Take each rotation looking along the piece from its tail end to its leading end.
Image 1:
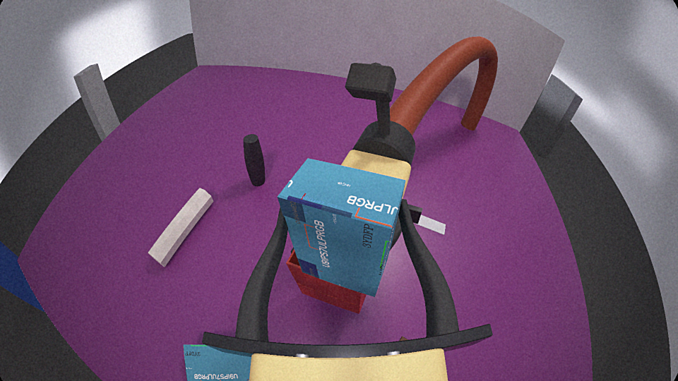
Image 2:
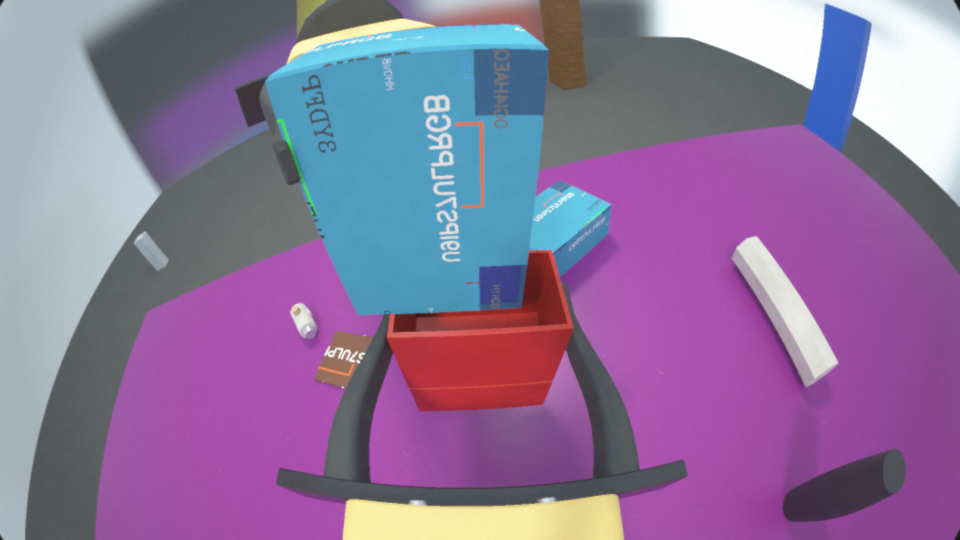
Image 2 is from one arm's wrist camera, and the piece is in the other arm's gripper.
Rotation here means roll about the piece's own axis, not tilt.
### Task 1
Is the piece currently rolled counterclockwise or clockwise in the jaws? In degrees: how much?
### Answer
Clockwise, 22°
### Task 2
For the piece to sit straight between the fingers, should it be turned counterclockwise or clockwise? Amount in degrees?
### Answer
Counterclockwise, 22°
